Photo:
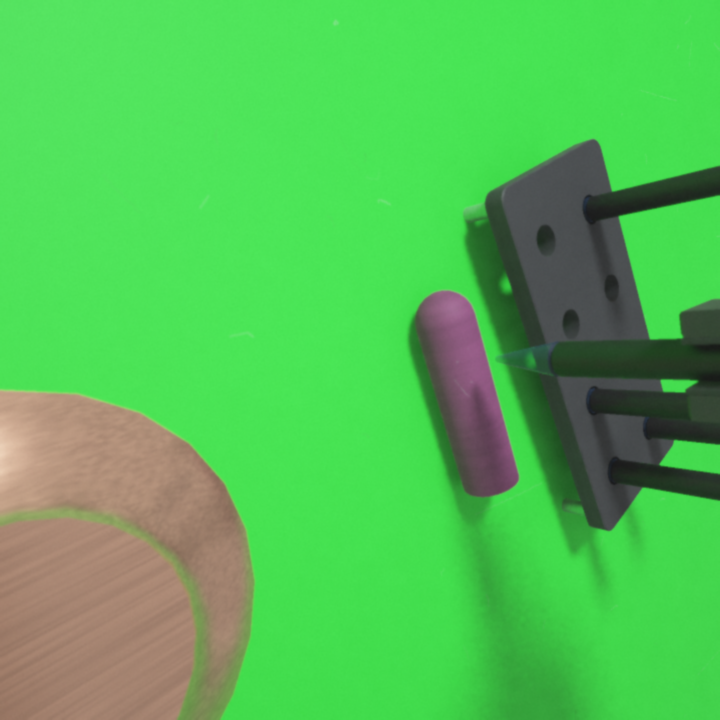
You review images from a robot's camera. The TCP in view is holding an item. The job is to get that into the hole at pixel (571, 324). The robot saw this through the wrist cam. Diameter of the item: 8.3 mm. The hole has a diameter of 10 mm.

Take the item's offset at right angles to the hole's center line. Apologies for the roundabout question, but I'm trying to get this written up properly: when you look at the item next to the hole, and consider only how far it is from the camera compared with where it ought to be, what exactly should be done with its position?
Move it farther from the camera

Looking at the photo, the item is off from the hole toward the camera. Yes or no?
Yes

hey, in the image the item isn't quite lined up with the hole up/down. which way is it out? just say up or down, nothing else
down
